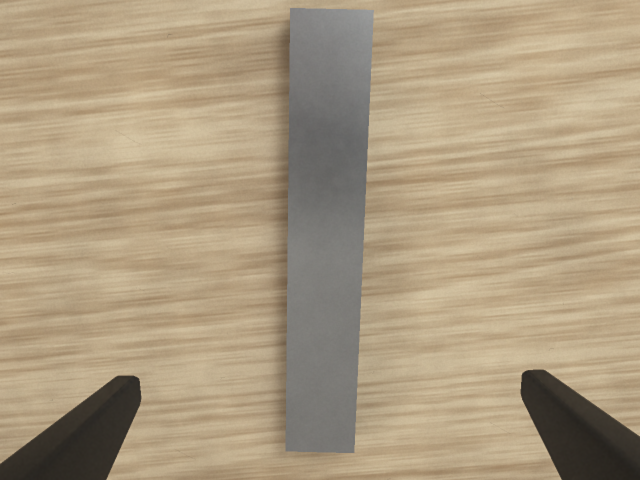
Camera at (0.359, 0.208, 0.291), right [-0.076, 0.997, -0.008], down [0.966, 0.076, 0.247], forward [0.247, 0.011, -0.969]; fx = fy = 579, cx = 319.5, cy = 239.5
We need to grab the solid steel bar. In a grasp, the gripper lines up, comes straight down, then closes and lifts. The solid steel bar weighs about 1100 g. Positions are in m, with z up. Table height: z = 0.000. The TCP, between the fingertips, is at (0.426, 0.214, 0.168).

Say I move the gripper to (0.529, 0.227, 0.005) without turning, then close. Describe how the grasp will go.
It swings in the fingers, since they grip too far from its center of mass.

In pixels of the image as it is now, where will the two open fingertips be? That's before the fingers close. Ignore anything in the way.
(254, 411) and (415, 409)

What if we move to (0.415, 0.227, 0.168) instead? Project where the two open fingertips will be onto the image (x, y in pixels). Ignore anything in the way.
(193, 352) and (581, 347)

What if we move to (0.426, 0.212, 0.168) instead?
(131, 388) and (512, 383)
